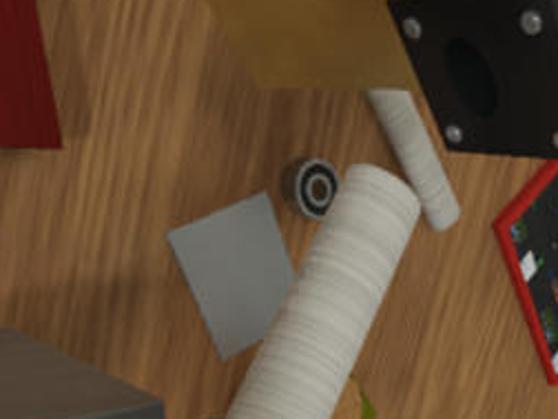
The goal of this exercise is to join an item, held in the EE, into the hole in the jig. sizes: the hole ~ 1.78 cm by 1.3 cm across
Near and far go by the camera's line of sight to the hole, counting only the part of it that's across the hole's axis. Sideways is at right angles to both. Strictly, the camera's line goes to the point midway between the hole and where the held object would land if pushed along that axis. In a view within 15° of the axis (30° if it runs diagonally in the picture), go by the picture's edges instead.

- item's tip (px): (384, 191)
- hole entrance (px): (471, 79)
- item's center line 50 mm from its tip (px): (292, 389)
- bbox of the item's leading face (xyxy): [346, 163, 421, 217]
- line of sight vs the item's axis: 54°
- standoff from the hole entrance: 32.0 mm
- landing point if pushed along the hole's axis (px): (465, 100)
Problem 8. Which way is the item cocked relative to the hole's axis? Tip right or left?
left
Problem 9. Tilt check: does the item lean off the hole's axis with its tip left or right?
left
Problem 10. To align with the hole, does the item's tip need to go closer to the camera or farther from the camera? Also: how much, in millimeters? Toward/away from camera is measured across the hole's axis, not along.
closer, 5.9 mm
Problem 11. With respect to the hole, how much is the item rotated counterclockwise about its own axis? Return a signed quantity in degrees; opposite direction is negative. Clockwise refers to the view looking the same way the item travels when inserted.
42
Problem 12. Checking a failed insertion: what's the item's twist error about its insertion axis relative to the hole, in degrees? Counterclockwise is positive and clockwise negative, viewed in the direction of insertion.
42°
